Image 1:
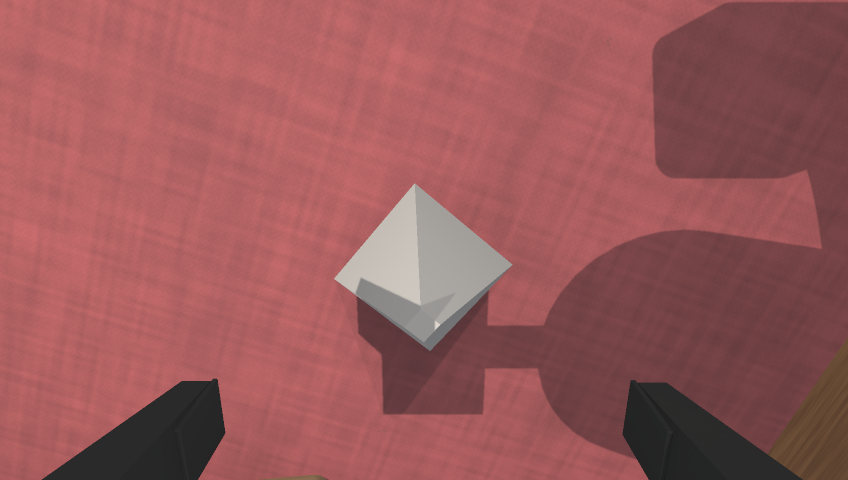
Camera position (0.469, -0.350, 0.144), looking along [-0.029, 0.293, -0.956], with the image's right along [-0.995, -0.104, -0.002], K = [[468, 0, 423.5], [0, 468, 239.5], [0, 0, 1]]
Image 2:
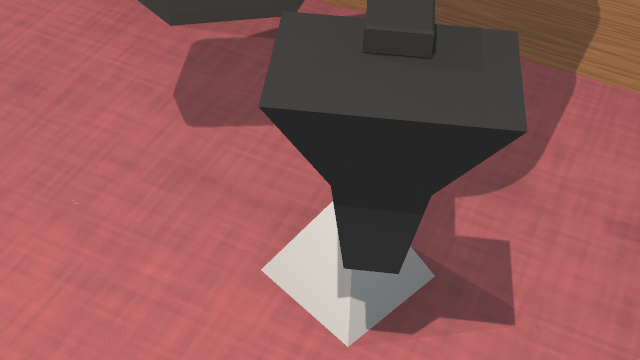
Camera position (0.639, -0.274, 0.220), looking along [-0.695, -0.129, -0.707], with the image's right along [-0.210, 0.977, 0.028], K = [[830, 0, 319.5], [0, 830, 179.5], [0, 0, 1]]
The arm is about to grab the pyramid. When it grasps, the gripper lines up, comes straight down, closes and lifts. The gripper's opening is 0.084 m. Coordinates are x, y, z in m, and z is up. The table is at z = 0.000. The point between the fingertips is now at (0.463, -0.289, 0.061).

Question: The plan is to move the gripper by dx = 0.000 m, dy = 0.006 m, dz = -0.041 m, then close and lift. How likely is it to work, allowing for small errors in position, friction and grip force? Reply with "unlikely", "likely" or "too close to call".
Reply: unlikely

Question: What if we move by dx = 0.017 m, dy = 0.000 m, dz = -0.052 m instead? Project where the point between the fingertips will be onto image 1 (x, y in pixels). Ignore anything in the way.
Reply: (370, 296)

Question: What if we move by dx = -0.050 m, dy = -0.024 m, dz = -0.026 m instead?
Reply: (635, 276)
